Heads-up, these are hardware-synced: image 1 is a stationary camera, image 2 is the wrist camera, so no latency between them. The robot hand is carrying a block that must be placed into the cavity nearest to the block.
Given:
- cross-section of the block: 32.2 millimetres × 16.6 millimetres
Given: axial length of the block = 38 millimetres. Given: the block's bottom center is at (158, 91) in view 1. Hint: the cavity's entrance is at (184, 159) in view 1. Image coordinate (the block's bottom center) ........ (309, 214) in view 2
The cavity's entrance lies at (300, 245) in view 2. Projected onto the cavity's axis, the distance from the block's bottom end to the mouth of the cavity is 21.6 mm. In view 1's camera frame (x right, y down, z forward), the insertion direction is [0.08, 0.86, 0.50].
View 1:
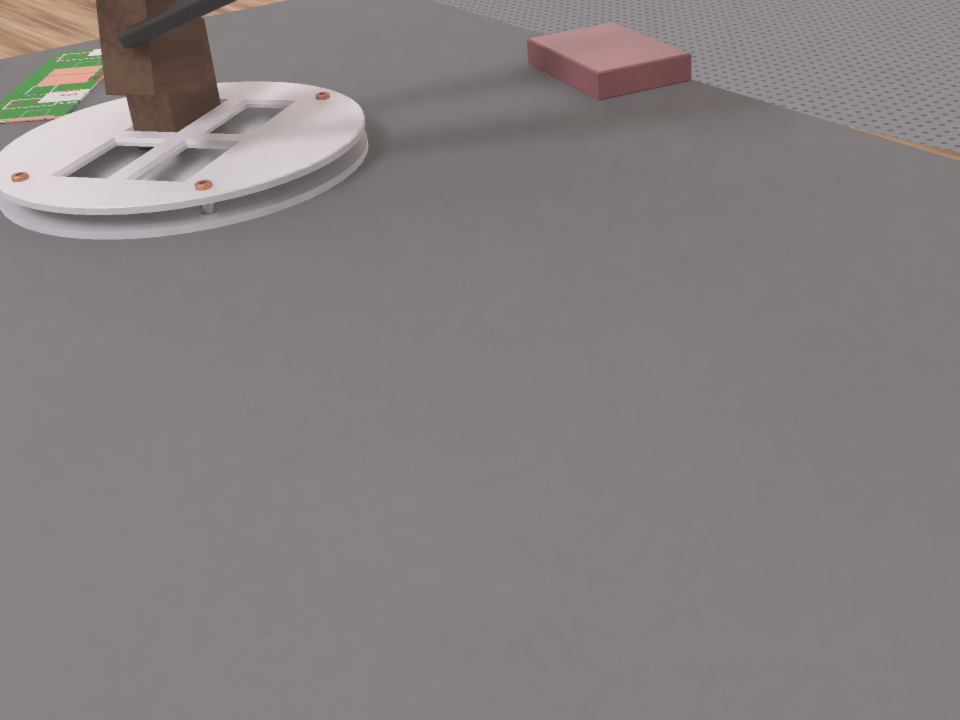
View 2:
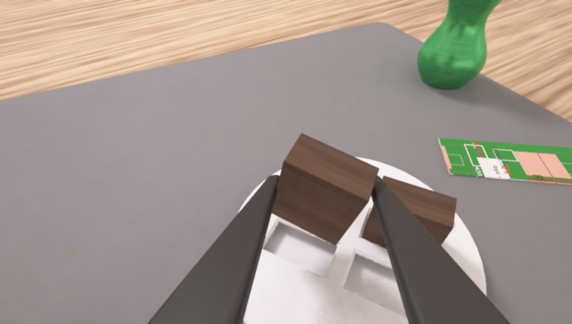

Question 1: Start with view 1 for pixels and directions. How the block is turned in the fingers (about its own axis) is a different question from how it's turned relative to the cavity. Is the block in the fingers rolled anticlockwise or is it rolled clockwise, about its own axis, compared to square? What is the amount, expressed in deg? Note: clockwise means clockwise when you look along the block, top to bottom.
Clockwise, 21 degrees
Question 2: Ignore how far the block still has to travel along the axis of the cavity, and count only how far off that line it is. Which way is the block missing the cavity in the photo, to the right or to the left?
It's missing it to the left.
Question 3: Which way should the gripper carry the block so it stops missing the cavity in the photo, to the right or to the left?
It should carry it to the right.
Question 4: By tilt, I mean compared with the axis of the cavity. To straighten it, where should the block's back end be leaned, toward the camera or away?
It should be leaned toward the camera.
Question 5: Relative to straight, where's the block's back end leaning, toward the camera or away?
It's leaning away from the camera.
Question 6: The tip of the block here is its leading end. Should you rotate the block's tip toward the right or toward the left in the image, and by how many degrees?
Toward the right, 7°
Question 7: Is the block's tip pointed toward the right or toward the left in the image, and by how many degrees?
Toward the left, 7°
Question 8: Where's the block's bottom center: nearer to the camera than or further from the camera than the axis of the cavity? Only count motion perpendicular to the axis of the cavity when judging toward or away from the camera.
Further
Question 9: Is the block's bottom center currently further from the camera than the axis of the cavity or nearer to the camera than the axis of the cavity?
Further
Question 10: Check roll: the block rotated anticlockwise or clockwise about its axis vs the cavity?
Anticlockwise
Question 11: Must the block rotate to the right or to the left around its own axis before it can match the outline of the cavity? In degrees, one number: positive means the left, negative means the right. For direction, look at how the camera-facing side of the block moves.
2
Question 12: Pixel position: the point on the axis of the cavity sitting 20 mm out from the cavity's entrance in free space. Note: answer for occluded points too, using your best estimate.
(171, 98)
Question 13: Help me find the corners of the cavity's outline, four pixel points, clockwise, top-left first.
(130, 177), (186, 140), (234, 142), (182, 180)
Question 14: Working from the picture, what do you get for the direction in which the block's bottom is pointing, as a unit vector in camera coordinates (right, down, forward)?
[0.01, 0.95, 0.31]
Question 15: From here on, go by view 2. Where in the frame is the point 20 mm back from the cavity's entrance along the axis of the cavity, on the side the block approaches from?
(300, 224)
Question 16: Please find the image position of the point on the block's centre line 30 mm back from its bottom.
(326, 177)
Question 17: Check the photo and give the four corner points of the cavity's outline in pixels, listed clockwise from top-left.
(278, 219), (338, 244), (324, 276), (262, 247)
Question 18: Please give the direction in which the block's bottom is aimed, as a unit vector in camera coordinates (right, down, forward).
[-0.16, 0.62, 0.77]
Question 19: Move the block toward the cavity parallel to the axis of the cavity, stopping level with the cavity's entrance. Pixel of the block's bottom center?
(308, 238)
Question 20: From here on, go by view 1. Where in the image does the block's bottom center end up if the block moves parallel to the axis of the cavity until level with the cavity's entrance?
(172, 156)
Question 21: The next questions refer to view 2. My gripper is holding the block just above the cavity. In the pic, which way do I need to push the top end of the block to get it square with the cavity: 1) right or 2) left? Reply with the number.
2
